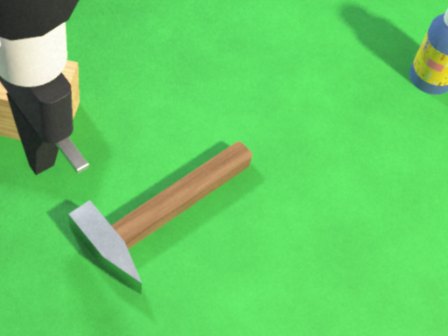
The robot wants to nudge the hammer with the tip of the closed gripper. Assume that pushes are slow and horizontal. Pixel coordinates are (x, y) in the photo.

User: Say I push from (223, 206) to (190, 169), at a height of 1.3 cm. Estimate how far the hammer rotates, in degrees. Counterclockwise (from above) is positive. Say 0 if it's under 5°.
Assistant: 18
